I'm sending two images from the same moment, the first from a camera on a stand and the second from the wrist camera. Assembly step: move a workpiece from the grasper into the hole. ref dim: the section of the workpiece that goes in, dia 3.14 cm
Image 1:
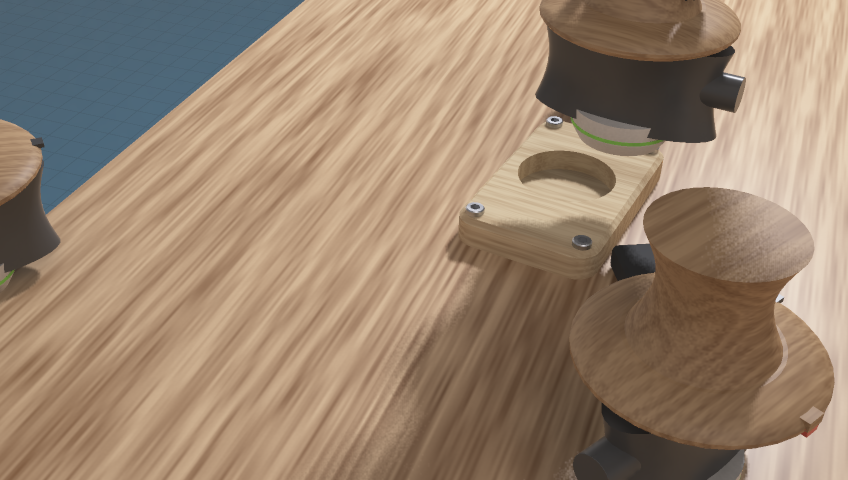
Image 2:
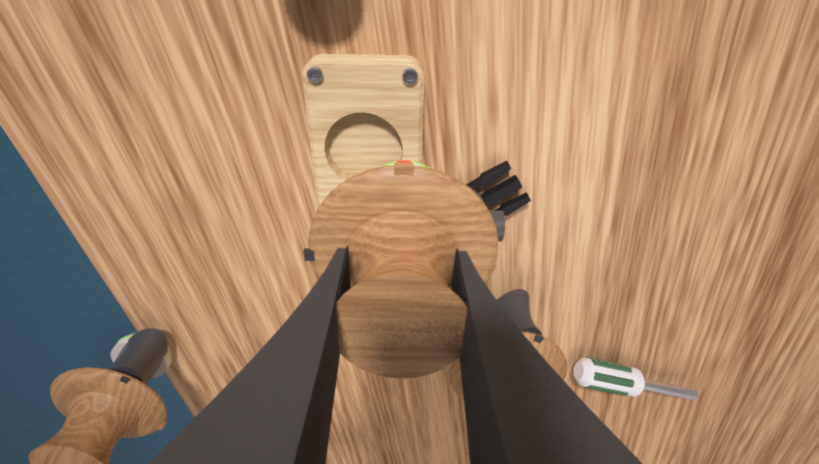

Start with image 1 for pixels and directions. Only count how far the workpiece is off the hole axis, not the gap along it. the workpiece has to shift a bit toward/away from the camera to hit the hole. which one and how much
away, 12 mm
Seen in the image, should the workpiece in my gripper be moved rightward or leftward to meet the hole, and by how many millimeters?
Leftward, 15 mm
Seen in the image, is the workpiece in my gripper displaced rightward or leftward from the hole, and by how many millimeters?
Rightward, 15 mm
